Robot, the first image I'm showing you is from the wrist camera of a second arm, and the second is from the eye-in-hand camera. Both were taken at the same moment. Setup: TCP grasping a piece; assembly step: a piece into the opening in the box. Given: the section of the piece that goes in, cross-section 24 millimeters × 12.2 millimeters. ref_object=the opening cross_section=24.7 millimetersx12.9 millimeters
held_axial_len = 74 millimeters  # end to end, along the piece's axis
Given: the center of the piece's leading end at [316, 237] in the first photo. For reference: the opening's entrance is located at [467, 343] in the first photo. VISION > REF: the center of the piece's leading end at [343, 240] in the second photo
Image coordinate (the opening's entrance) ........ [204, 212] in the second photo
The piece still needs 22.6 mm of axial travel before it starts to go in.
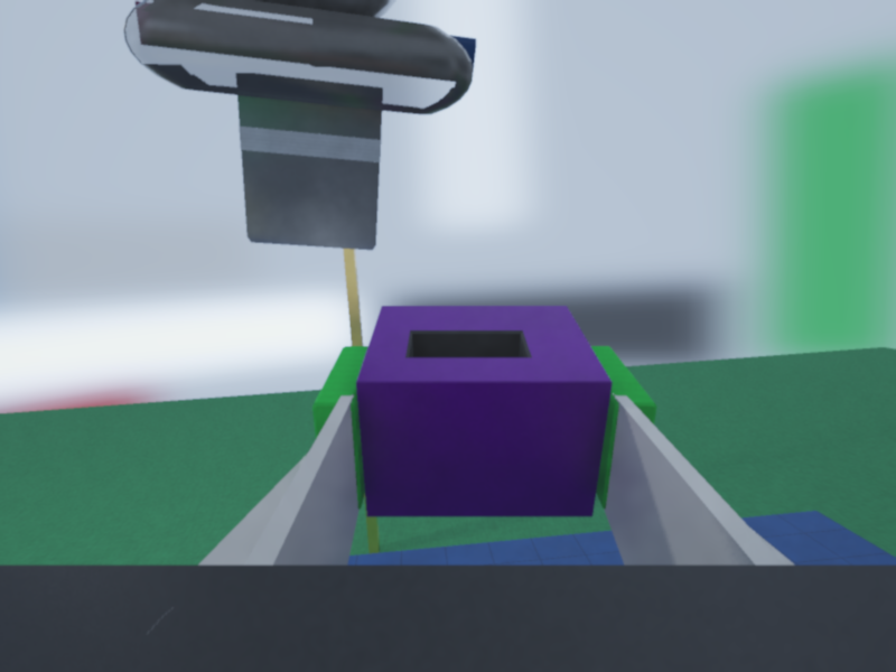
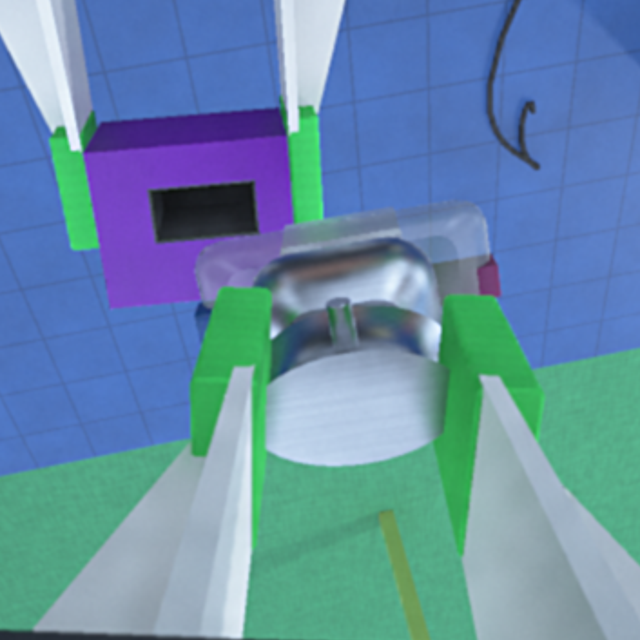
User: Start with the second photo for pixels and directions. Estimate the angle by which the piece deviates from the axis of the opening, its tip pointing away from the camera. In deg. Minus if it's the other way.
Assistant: 3.0
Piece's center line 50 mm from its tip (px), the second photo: [350, 336]

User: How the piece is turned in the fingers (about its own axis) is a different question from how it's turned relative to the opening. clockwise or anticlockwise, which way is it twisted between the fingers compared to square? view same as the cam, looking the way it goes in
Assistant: anticlockwise

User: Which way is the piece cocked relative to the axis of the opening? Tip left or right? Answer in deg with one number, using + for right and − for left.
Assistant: 5.9
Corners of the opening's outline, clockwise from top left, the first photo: [412, 331], [520, 331], [528, 356], [408, 356]

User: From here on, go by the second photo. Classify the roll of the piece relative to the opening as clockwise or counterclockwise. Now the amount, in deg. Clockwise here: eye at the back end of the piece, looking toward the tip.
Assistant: Counterclockwise, 7.1°

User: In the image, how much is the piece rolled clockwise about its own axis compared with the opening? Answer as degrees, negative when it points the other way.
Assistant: -7.1
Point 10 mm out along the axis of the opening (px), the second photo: [203, 226]
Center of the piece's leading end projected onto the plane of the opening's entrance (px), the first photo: [326, 339]
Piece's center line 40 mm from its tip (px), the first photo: [314, 5]
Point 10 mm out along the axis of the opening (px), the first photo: [468, 299]
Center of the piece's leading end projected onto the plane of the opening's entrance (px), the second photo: [331, 208]
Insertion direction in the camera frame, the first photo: [0.00, 0.91, 0.41]
